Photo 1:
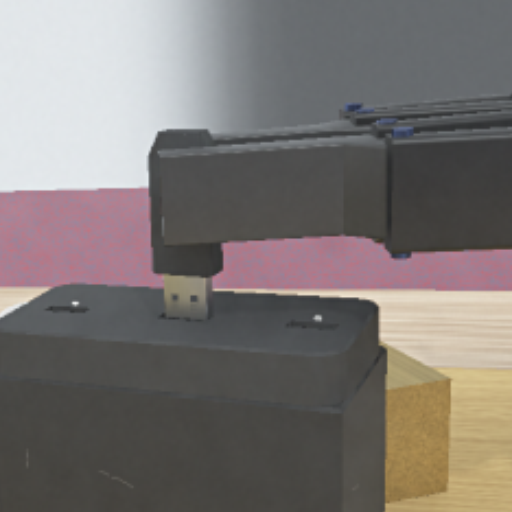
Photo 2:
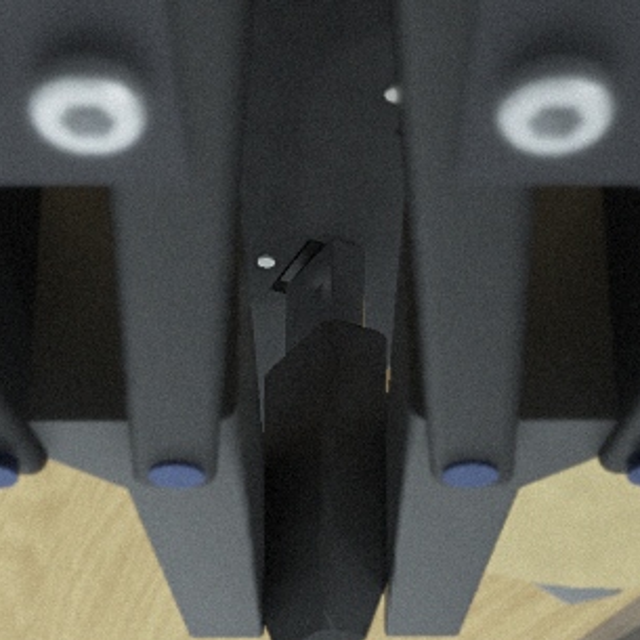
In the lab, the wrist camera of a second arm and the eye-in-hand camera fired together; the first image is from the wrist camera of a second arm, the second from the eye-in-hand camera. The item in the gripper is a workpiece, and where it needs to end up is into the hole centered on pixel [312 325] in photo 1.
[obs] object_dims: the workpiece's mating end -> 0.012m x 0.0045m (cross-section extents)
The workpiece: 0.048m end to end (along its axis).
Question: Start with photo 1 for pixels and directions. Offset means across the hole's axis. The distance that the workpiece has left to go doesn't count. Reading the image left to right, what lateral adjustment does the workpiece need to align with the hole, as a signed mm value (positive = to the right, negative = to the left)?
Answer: +30.6 mm

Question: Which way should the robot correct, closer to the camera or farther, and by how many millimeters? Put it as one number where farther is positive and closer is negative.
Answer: -8.8 mm
